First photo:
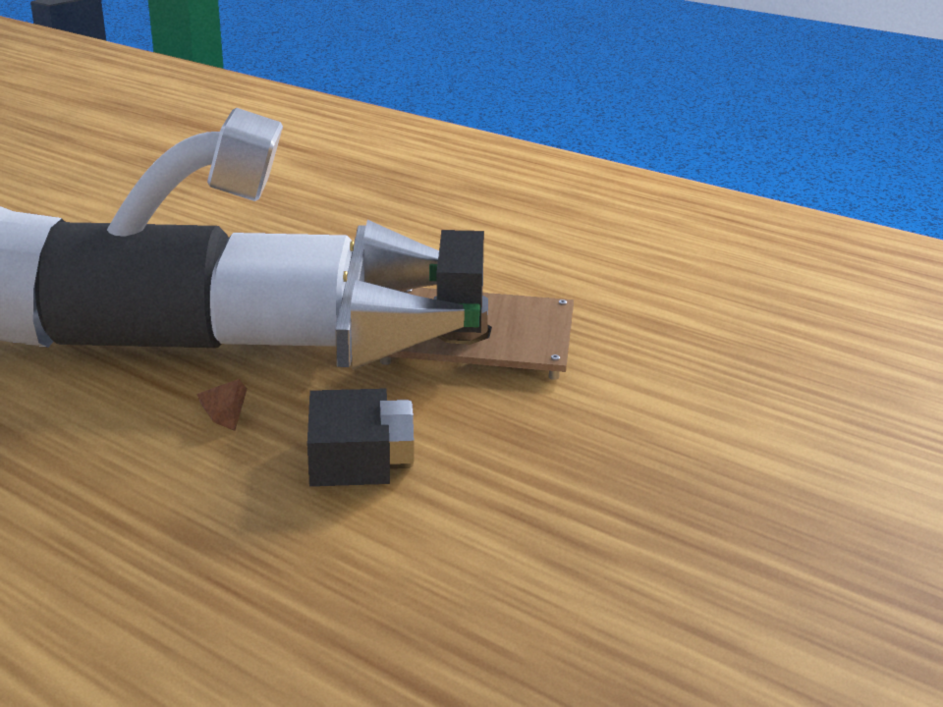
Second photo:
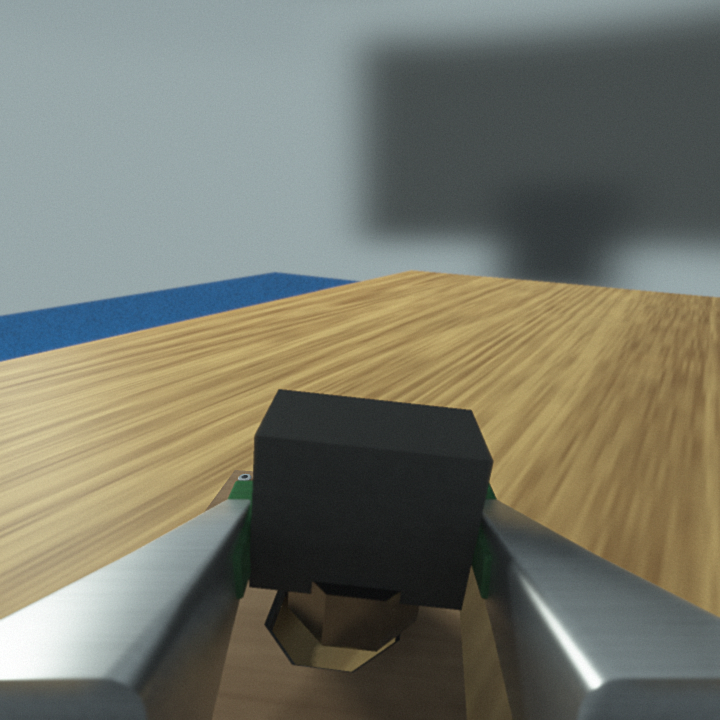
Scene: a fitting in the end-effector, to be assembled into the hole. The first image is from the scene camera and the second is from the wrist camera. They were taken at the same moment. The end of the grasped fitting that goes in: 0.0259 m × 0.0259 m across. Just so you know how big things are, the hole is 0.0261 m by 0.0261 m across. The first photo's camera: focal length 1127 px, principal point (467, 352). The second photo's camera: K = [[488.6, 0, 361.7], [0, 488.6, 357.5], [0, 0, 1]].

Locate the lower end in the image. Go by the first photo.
(460, 326)
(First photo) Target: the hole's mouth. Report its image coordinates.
(461, 329)
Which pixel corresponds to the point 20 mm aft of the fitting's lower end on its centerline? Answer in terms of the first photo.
(460, 290)
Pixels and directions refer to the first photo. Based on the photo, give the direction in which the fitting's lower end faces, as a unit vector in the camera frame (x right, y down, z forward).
[-0.01, 0.82, 0.57]
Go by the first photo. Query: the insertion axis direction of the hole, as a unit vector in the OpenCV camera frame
[-0.03, 0.88, 0.48]
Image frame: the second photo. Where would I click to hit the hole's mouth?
(336, 609)
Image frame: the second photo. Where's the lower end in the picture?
(353, 597)
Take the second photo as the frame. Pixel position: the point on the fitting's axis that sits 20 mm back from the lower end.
(362, 517)
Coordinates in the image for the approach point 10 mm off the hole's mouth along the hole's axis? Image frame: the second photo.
(335, 571)
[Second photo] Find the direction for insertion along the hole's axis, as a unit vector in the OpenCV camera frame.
[0.00, 0.95, 0.31]
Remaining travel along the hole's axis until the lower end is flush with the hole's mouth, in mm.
4.0 mm
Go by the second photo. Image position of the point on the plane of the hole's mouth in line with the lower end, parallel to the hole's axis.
(353, 612)
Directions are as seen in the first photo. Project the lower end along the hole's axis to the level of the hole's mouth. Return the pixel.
(460, 333)
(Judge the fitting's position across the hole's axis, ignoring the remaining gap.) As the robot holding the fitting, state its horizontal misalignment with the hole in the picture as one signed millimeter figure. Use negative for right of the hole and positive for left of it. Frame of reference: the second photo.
-3.6 mm
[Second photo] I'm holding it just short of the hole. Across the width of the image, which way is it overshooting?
To the right.
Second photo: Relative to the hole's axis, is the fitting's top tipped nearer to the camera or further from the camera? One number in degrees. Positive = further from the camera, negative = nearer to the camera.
-1
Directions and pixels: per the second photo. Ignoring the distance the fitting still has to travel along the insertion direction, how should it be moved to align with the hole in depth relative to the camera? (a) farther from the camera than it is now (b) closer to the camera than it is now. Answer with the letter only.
a
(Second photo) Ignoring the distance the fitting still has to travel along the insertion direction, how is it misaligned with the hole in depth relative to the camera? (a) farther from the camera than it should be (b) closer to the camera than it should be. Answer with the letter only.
b
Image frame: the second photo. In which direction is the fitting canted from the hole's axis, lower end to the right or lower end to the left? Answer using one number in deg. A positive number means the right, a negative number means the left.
-6
